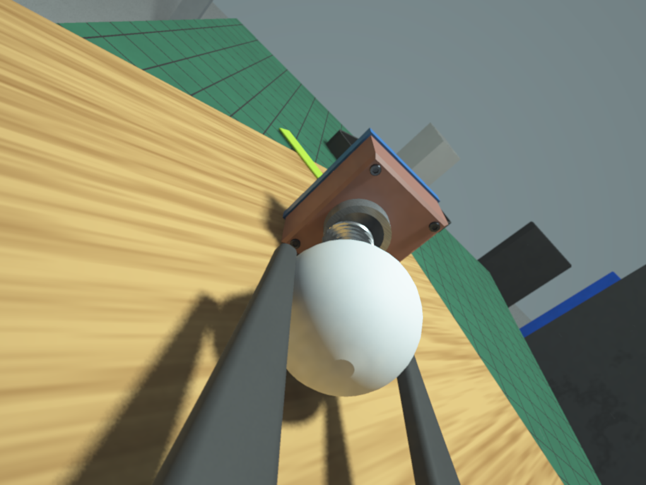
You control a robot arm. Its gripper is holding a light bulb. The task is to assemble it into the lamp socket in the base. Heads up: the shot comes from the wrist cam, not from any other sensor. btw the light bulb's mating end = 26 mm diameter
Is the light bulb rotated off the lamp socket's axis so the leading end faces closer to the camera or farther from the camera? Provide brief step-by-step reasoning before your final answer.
If it were straight, the light bulb would be seen about 31° from end-on
It's seen about 26° from end-on
Its rear end leans 31 - 26 = 5° closer to the camera, so its leading end points farther from the camera
Answer: Farther

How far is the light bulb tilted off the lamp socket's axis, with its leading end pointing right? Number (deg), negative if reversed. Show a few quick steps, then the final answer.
Leading end at (348, 243)
50 mm back along its center line: (345, 302)
If it were straight, that would be at (352, 311)
The difference has a component of 6.7 px left
At about 2.63 px/mm, that's 6.7 / 2.63 = 2.5 mm
Its rear end leans asin(2.5 / 50) = 3° that way, so its leading end points right
Answer: 3

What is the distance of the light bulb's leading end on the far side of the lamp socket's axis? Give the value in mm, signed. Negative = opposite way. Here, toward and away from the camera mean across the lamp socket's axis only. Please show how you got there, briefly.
Leading end at (348, 243), lamp socket at (357, 236)
Gap along the axis ≈ 8.5 mm
Pushed straight in, it lands at (347, 235)
Its miss has a component of 2.1 px closer to the camera
Scale that way ≈ 1.72 px/mm
Offset = 2.1 / 1.72 = 1.2 mm
Answer: -1.2

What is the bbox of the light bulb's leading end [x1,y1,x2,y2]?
[324, 221, 372, 264]

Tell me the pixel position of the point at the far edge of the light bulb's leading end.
(349, 265)

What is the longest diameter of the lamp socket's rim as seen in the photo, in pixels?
53

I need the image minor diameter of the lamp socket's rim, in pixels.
46

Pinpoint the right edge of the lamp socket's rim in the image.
(384, 233)

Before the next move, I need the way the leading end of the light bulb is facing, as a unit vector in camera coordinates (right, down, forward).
[0.08, -0.44, 0.89]

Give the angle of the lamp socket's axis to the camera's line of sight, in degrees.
30

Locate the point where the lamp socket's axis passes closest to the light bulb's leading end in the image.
(358, 245)

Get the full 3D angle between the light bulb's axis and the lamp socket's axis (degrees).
6
